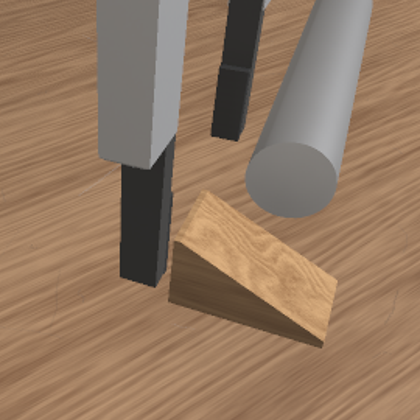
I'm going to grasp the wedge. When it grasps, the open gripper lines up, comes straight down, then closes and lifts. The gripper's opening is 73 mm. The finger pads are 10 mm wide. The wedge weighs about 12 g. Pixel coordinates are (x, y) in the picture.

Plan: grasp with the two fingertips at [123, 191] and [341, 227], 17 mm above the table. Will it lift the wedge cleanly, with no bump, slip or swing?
No
